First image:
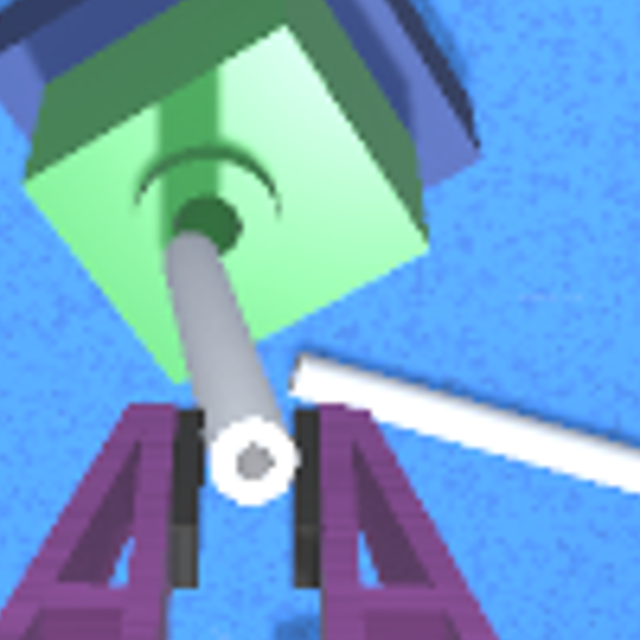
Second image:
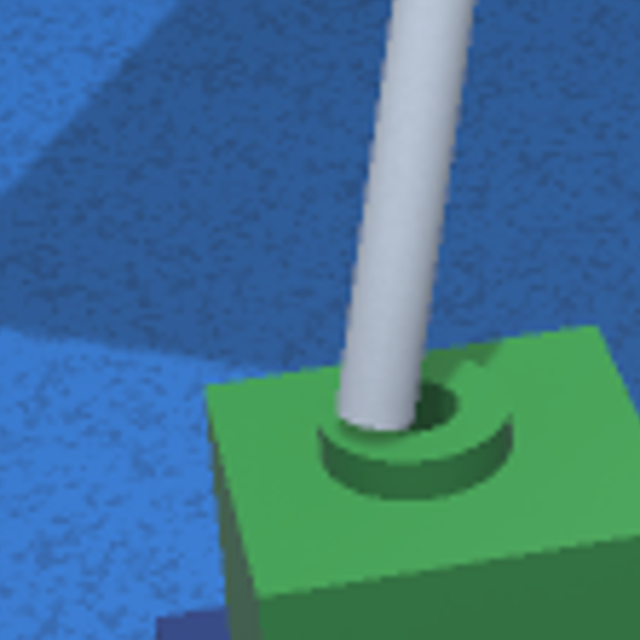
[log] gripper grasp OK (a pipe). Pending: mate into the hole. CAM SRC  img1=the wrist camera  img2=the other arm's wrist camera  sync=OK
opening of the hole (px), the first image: (207, 226)
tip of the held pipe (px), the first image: (191, 261)
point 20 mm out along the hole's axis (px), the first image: (202, 308)
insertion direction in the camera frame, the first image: [0.02, -0.58, 0.82]
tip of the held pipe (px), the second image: (374, 415)
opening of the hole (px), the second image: (413, 406)
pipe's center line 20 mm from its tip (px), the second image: (404, 205)
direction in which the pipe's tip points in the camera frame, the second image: [-0.13, 0.96, 0.23]
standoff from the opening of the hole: 1.3 mm
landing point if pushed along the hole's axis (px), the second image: (375, 427)
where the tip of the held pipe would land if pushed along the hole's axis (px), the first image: (191, 256)

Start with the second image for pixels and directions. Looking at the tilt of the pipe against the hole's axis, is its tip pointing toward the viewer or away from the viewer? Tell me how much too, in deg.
14° toward

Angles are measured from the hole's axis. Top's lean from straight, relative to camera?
14° away from the camera.

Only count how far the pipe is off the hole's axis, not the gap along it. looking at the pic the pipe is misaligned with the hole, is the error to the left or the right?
to the left

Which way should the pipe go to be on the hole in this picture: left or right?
right

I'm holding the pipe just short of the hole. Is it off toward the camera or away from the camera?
It's off toward the camera.

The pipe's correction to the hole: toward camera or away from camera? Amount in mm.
Away from camera, 3.0 mm.

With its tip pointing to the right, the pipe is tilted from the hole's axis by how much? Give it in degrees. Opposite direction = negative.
-12

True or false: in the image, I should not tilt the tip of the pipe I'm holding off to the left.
True

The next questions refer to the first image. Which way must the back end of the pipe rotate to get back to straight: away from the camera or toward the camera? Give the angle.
Away from the camera, 18°

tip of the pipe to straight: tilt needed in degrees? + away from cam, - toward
-18°

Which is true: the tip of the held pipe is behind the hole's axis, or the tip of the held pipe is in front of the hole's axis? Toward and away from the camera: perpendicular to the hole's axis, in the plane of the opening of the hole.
behind

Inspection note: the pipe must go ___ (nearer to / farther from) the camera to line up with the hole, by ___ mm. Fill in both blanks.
Nearer to, 4.3 mm
